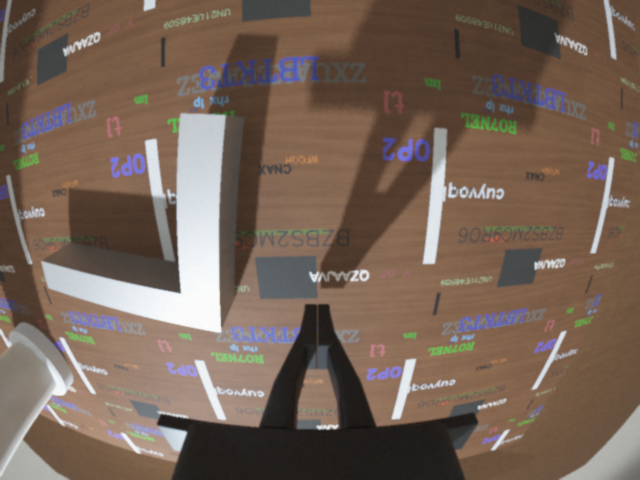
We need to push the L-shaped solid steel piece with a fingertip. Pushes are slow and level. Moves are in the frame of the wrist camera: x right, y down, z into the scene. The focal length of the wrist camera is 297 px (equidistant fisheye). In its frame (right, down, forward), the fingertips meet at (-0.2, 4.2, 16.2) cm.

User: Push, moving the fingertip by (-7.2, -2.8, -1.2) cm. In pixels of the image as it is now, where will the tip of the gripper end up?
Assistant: (185, 267)

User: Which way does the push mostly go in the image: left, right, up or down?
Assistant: left

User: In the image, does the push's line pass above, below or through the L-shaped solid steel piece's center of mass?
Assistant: Through it

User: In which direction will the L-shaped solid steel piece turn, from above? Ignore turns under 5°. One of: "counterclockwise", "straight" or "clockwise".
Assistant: straight
